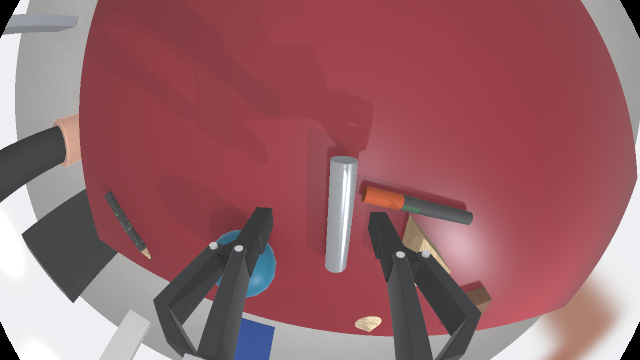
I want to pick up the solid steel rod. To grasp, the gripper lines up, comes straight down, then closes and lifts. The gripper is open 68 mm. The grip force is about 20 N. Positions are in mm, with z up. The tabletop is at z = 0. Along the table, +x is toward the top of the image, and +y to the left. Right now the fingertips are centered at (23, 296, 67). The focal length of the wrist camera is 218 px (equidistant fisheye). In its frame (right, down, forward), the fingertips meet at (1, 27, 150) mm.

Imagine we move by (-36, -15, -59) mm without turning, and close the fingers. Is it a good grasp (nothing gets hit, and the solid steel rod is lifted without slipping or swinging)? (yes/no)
yes

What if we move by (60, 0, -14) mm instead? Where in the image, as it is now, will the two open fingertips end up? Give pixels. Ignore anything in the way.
(270, 127) and (372, 131)

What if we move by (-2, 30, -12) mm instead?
(239, 209) and (326, 214)

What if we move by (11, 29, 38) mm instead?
(210, 232) and (329, 242)
